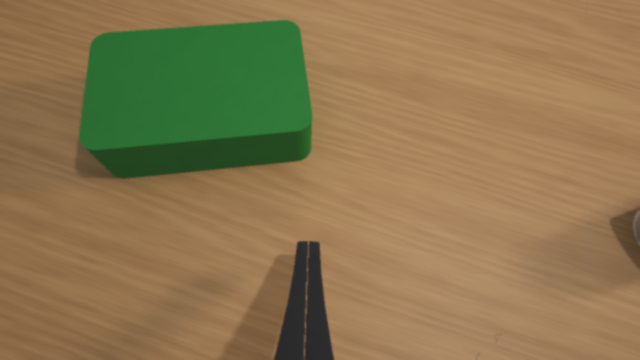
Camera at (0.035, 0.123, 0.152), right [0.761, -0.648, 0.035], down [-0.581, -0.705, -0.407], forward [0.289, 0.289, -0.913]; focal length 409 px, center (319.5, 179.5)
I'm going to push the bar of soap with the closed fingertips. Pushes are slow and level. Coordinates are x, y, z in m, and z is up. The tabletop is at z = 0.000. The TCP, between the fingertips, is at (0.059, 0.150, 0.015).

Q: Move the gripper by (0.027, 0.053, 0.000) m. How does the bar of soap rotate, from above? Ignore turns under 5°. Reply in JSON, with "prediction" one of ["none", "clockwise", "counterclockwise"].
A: {"prediction": "counterclockwise"}

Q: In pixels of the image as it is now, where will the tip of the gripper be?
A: (274, 105)

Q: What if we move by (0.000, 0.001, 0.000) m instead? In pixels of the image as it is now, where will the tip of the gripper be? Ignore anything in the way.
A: (307, 246)

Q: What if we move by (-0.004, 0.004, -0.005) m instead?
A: (292, 248)
